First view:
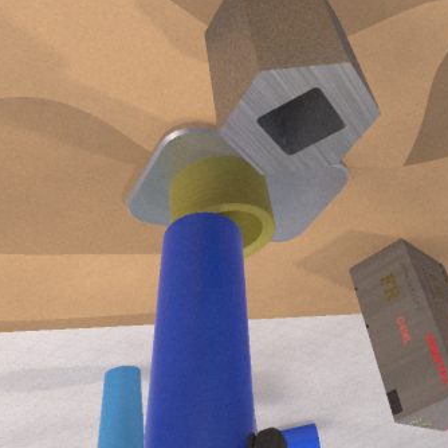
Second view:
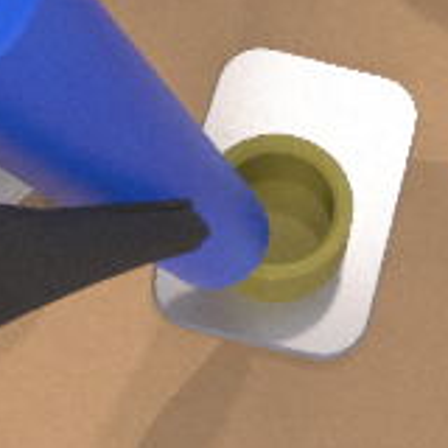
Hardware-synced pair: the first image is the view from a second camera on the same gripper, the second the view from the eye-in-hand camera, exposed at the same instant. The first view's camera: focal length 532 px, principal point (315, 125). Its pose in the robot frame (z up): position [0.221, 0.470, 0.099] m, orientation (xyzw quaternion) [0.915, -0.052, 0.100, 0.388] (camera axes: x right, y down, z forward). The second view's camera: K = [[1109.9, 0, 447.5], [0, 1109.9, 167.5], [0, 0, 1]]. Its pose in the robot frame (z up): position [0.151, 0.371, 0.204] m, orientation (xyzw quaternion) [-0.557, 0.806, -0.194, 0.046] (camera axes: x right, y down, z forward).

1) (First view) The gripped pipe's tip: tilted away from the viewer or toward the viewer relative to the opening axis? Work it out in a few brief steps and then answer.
If it were straight, the gripped pipe would be seen about 57° from end-on
It's seen about 46° from end-on
Its tail end leans 57 - 46 = 11° toward the viewer, so its tip points away from the viewer
So: Away
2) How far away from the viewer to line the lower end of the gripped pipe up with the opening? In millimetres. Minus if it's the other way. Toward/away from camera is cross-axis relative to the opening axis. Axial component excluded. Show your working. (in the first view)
The first view: tip at (203, 240), opening at (224, 236)
The second view: tip at (214, 233), opening at (276, 203)
Let g be the gap along the axis, d the offset away from the first view's camera, and s the offset to the right in the first view
s ≈ -5.4 mm
In the first view it looks 0.2 mm out along the axis: 0.83 g + 0.55 d + 0.01 s = 0.2
In the second view it looks -10.1 mm across the axis (right is positive): 0.97 d - 0.24 s = -10.1
Solving: g = 8.1 mm, d = -11.7 mm
So: 11.7
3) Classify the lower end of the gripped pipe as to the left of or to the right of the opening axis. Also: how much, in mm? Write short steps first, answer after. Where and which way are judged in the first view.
Tip at (203, 240), opening at (224, 236)
Gap along the axis ≈ 8.0 mm
Pushed straight in, it lands at (200, 213)
Its miss has a component of 21.8 px to the left
Scale that way ≈ 4.04 px/mm
Offset = 21.8 / 4.04 = 5.4 mm
So: Left, 5.4 mm
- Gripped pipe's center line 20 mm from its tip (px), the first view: (202, 313)
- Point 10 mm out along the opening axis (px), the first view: (229, 270)
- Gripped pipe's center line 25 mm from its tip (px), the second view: (175, 199)
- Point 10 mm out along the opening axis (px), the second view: (276, 183)
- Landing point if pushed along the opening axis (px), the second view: (216, 248)
